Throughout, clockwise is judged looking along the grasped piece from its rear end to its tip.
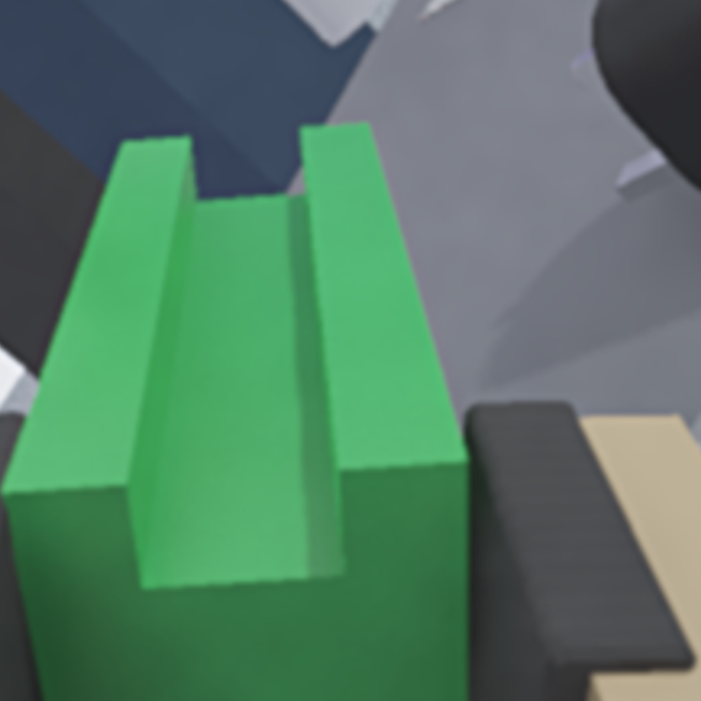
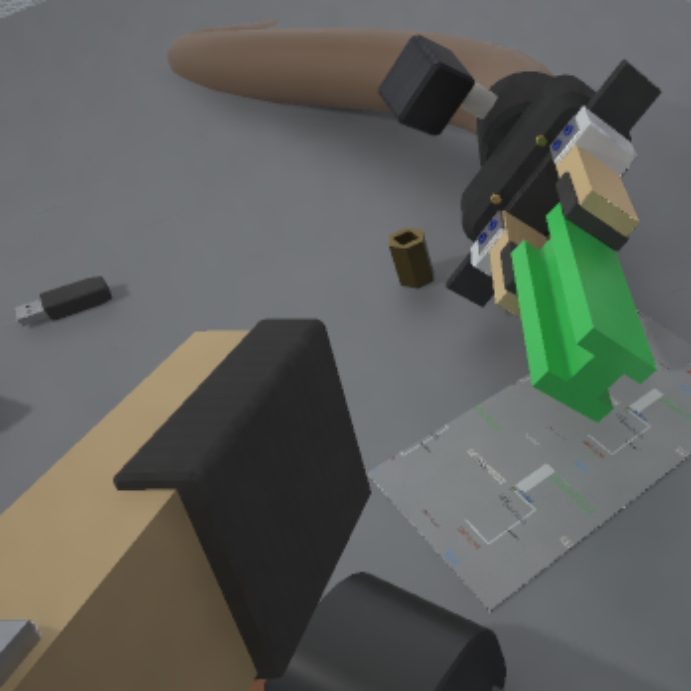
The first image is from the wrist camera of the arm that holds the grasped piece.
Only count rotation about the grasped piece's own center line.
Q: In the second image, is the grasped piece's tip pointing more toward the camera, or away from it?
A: Toward

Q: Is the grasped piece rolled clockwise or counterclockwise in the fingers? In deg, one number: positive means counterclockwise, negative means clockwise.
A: +4
